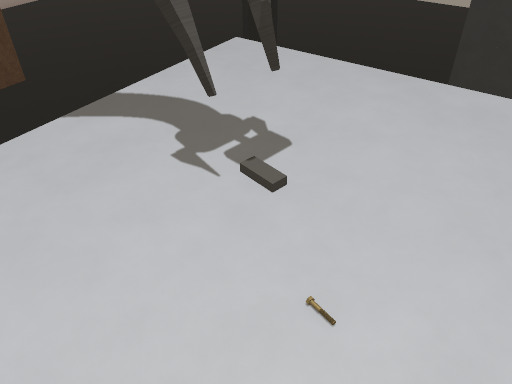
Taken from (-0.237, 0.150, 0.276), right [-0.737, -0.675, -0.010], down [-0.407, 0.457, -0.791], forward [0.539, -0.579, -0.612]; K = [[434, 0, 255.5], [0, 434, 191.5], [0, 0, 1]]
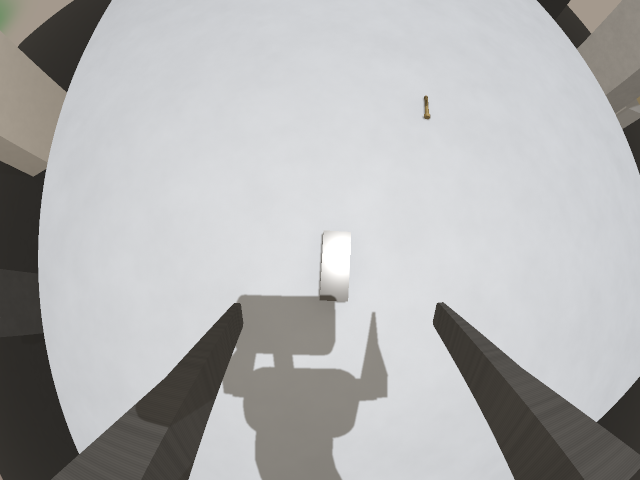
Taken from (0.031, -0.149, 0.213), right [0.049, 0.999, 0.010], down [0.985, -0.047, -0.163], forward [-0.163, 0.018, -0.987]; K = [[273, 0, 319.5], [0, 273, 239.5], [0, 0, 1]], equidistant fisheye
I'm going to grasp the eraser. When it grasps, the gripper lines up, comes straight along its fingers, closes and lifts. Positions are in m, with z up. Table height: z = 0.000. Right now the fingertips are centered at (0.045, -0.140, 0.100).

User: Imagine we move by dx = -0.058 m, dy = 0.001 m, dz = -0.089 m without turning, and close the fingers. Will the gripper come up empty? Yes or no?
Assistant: Yes

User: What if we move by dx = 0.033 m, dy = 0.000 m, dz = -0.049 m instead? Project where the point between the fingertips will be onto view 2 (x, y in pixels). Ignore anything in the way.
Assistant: (336, 360)

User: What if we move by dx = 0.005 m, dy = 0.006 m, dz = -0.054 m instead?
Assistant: (343, 314)
